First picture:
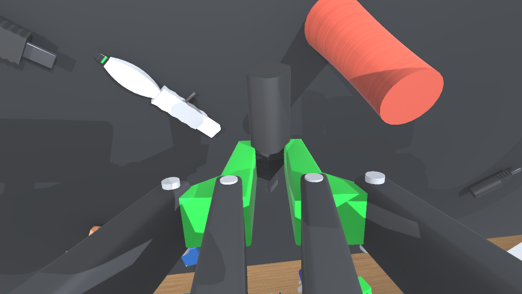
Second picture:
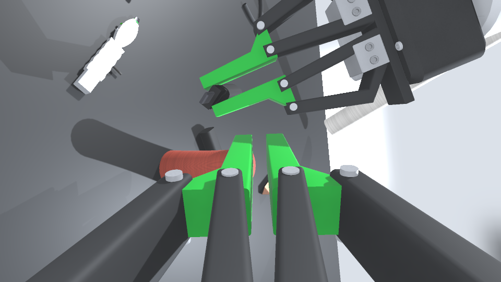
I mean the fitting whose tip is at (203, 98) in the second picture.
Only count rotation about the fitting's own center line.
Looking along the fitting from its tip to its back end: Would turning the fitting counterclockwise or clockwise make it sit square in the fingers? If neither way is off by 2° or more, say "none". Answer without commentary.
clockwise
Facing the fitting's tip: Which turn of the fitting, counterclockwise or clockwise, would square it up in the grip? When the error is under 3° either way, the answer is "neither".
clockwise
